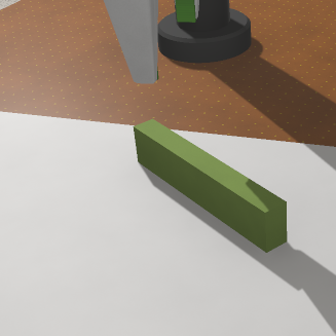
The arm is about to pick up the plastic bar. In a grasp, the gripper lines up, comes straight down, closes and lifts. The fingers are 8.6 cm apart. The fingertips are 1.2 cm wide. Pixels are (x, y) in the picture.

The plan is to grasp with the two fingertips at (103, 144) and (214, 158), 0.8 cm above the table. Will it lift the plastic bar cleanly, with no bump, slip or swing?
No.
